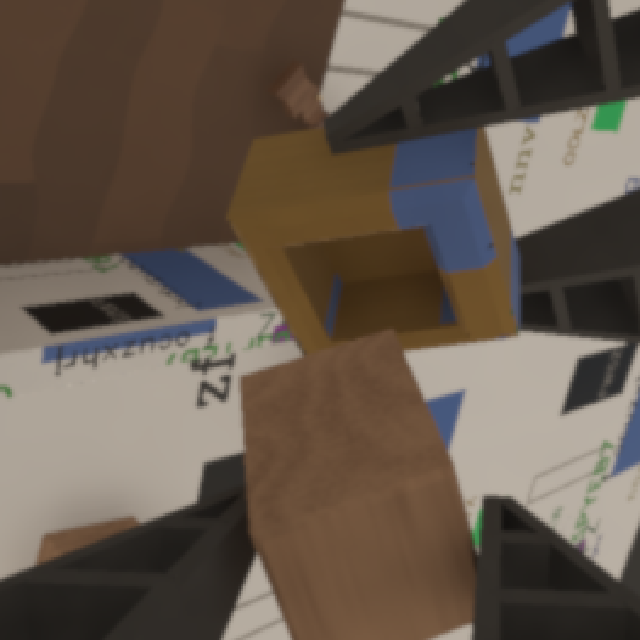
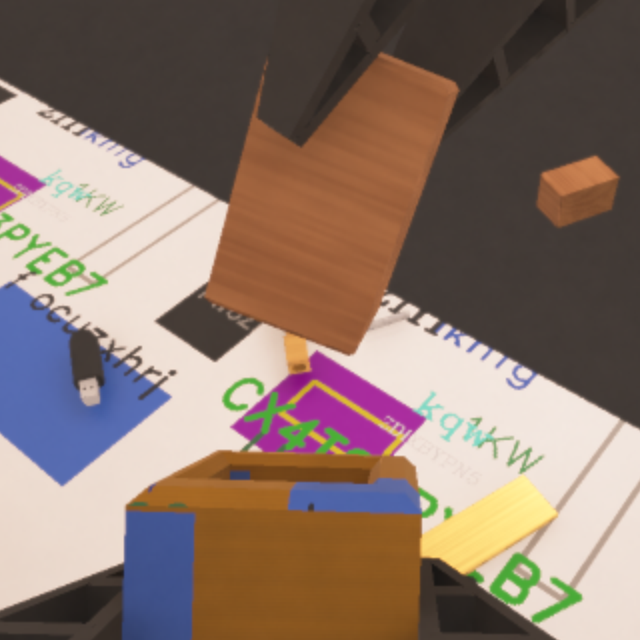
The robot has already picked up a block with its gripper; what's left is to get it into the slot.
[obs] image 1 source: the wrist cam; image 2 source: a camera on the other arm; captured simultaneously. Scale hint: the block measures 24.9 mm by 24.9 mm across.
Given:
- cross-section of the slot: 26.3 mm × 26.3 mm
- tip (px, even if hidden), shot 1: (337, 414)
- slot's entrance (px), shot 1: (372, 295)
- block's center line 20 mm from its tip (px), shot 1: (354, 480)
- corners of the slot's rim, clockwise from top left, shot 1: (279, 254), (422, 233), (458, 333), (328, 350)
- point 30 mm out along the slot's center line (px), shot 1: (351, 428)
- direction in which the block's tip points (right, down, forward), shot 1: [-0.30, -0.34, 0.89]
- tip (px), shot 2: (298, 308)
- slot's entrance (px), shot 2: (290, 466)
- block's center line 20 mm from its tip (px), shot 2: (333, 198)
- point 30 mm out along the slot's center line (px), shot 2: (296, 288)
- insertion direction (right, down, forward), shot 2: [-0.03, 1.00, 0.03]
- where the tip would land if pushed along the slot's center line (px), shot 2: (293, 463)
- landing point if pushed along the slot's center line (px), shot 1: (357, 297)
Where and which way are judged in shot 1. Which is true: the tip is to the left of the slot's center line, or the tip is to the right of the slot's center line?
left
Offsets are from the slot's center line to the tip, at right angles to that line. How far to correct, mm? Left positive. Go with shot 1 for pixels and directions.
-2.6 mm
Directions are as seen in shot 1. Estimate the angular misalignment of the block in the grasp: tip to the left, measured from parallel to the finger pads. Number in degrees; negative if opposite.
+18
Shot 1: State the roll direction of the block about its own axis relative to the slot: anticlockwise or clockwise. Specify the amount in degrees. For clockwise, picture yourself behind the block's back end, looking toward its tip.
clockwise, 3°
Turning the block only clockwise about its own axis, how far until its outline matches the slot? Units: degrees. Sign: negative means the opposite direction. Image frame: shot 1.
-3
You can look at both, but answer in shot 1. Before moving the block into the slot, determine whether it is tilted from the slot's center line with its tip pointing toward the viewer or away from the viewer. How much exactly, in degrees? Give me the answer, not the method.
away, 26°
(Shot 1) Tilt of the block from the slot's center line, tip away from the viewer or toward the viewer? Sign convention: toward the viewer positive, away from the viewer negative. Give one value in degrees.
-26
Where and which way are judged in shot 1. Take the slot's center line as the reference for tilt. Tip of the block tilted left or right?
Left
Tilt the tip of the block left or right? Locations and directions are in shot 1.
Right
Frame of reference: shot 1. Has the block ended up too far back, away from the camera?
Yes
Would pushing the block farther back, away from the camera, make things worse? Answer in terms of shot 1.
Yes
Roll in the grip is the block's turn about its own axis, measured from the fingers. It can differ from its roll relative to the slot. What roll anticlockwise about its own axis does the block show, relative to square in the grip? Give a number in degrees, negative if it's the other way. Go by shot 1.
+14
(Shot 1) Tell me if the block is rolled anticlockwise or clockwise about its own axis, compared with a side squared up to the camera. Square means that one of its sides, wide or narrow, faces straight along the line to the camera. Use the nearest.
anticlockwise
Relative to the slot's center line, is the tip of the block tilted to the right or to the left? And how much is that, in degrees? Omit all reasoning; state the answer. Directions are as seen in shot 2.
left, 15°
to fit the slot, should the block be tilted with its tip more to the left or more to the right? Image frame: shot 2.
right
